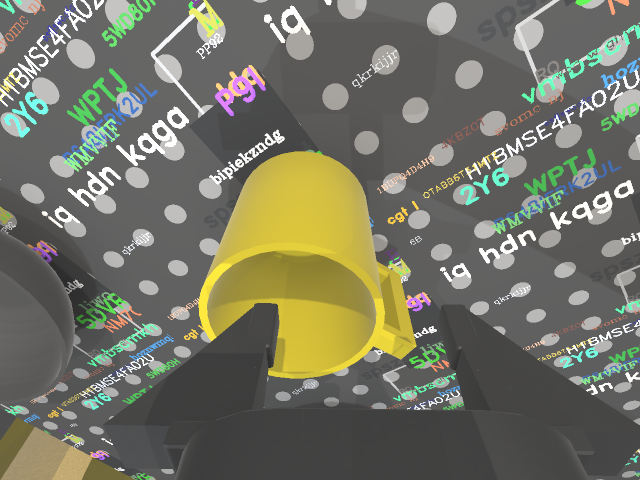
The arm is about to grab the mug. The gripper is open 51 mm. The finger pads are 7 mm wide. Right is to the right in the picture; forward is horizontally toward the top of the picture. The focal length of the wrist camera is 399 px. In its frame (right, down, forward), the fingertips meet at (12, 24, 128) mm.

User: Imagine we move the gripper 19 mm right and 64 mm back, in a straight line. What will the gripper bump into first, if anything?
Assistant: Nothing
